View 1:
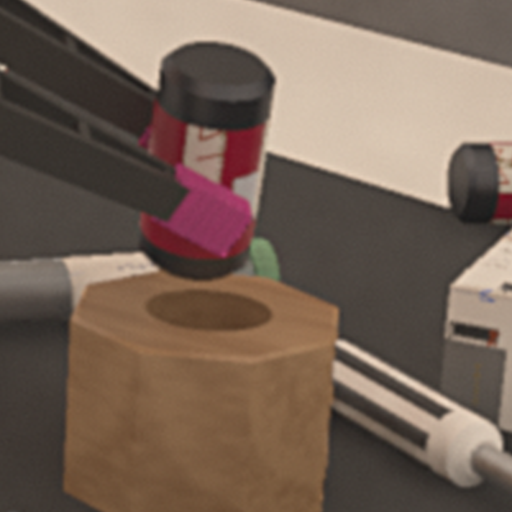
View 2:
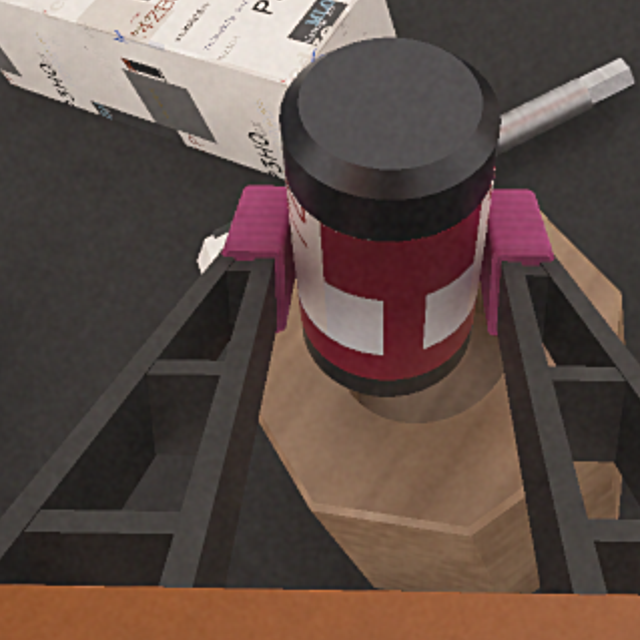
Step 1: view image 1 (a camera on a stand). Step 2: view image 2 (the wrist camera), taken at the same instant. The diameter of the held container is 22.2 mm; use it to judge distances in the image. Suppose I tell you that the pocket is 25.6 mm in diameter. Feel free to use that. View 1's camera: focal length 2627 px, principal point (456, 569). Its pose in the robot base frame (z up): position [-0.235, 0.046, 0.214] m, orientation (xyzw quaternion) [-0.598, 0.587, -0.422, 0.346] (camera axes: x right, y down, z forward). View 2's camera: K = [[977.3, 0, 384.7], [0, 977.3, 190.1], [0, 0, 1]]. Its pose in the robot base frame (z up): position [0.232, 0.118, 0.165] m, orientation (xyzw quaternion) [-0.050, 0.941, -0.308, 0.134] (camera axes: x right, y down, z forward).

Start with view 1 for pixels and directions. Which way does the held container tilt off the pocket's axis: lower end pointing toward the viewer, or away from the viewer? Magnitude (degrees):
away, 13 deg
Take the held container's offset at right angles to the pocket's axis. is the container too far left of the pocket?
yes
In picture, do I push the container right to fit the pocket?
Yes
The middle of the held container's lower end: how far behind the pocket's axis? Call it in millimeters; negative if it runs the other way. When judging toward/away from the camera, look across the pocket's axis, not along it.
2.4
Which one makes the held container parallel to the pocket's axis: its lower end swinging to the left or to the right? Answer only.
right
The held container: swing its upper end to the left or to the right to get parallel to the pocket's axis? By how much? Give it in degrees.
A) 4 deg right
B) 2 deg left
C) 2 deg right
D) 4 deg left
D
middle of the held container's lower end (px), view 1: (192, 257)
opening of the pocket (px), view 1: (208, 310)
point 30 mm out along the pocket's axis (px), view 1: (218, 164)
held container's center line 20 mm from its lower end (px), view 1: (204, 168)
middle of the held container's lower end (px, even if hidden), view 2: (386, 328)
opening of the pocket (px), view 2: (423, 338)
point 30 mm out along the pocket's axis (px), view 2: (374, 217)
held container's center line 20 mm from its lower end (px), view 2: (388, 237)
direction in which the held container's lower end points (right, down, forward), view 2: [-0.01, 0.63, 0.77]
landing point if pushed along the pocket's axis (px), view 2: (402, 362)
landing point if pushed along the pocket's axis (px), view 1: (189, 304)
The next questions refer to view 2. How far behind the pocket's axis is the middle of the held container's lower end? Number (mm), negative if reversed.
-2.2
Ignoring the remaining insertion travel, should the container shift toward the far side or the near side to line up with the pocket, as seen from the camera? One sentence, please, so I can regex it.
It should shift toward the far side.
